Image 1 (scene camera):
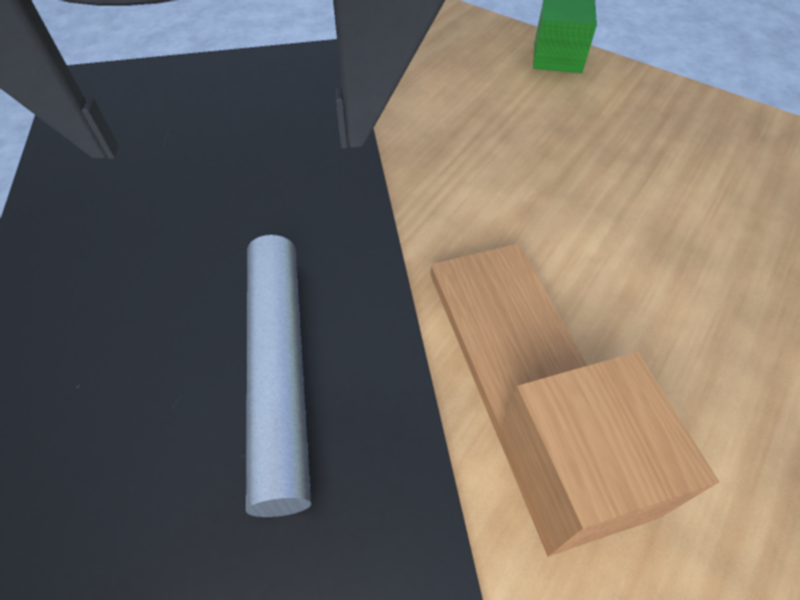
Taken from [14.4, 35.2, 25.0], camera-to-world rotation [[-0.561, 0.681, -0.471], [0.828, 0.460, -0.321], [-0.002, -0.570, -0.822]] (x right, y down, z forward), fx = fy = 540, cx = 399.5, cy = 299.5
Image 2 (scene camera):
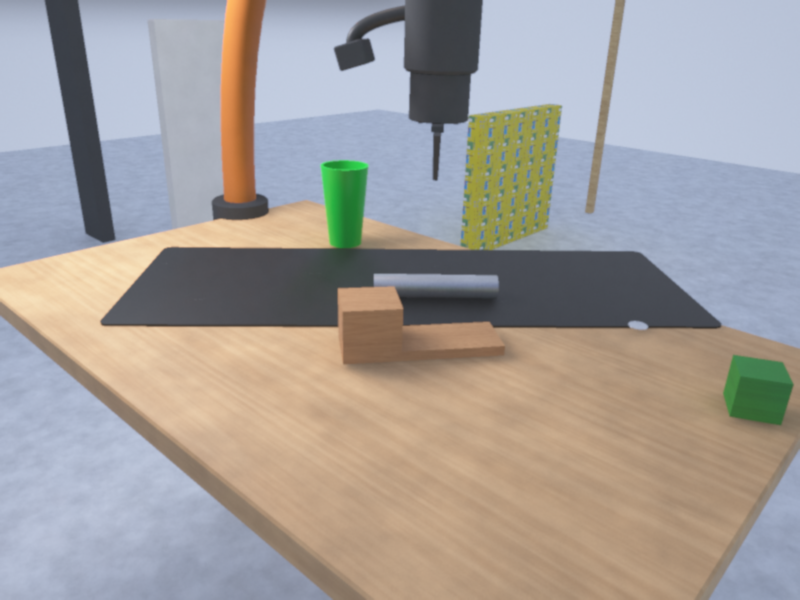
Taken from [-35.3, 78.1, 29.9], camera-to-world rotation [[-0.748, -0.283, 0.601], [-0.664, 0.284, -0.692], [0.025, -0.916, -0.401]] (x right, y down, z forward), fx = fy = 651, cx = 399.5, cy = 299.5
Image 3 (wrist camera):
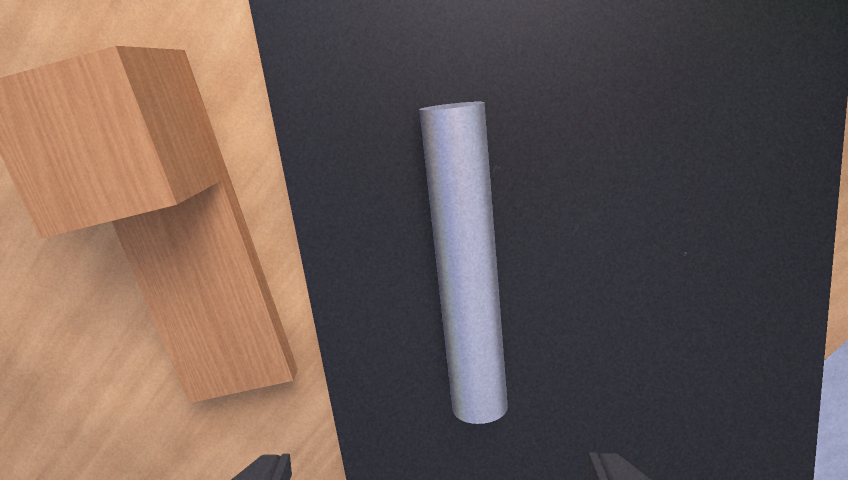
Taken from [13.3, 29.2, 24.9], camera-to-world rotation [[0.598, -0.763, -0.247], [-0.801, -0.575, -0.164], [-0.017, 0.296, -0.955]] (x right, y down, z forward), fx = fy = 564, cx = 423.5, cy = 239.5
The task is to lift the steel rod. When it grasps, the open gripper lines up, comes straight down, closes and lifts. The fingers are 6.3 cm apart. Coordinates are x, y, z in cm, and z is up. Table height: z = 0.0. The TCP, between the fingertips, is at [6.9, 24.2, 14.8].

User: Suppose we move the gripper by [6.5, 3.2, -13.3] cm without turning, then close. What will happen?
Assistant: The fingers miss it, and close on air.
